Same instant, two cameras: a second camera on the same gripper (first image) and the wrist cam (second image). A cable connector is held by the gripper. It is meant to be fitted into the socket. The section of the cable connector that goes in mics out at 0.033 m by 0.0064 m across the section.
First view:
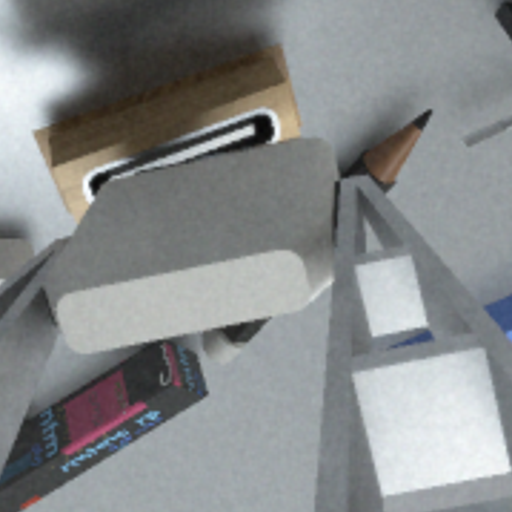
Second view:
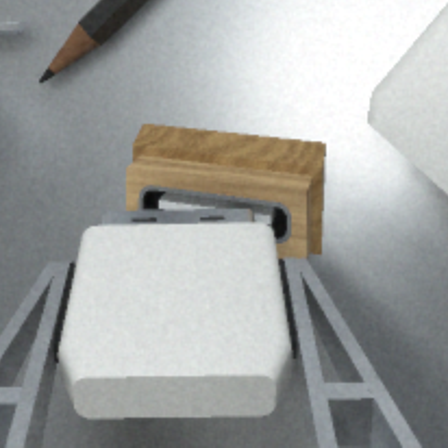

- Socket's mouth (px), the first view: (184, 157)
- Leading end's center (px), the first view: (224, 169)
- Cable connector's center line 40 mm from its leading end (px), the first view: (184, 299)
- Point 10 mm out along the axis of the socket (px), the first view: (195, 192)
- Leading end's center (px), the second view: (178, 220)
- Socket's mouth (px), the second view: (212, 213)
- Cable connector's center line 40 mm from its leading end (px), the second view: (174, 393)
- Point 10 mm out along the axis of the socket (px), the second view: (200, 232)
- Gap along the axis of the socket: 7 mm
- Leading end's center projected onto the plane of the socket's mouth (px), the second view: (188, 208)
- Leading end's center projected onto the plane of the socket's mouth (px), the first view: (216, 147)

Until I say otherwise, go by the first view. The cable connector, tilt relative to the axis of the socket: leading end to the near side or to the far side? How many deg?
Far side, 18°

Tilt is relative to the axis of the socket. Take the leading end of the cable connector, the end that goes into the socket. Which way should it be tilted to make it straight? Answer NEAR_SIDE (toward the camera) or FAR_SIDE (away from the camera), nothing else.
NEAR_SIDE

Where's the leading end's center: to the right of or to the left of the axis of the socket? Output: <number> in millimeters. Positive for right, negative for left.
6

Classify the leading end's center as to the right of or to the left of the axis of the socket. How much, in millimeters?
Right, 6 mm

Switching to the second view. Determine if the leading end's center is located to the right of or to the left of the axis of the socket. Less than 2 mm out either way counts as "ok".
Left

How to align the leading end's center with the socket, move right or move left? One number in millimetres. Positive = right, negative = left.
6

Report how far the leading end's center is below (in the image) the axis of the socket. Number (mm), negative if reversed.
0
